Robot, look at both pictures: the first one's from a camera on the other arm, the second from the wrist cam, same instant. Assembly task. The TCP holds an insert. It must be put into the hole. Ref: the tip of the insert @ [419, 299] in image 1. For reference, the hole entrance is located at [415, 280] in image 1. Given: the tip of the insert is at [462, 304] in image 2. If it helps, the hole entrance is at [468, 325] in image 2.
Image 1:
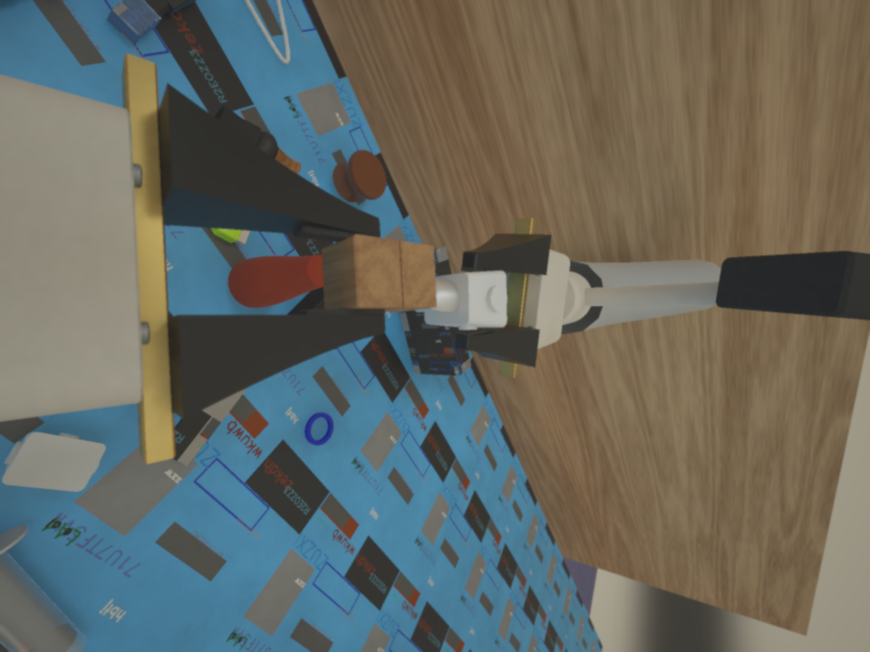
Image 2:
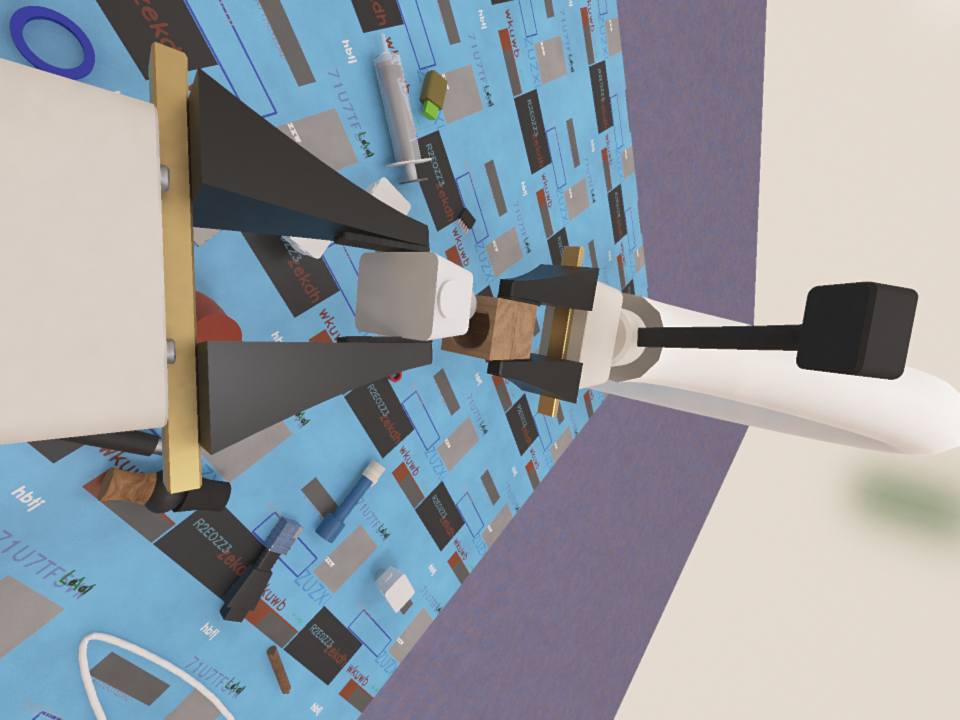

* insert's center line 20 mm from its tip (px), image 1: [453, 300]
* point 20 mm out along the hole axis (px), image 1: [451, 282]
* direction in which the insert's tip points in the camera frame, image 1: [-0.73, 0.03, -0.68]
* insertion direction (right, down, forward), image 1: [-0.73, 0.03, -0.68]
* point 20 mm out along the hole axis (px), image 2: [434, 322]
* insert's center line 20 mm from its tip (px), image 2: [428, 299]
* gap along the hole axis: 2.8 mm
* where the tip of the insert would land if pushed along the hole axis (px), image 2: [467, 305]
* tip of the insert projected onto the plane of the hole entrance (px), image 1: [413, 299]
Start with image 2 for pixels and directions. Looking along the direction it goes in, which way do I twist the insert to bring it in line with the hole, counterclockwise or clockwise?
Twist it 3° clockwise.
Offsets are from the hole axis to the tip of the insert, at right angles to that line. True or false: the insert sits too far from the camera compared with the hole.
True
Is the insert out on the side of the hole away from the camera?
Yes
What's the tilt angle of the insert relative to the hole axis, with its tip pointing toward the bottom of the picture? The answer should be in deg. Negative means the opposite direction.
0
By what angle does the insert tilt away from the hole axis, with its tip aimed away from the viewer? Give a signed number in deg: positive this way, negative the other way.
0
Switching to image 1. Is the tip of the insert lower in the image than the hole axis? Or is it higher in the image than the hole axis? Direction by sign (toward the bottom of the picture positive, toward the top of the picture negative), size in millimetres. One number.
+7.4
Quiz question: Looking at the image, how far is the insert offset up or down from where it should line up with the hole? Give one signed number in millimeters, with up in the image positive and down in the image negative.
-7.4 mm
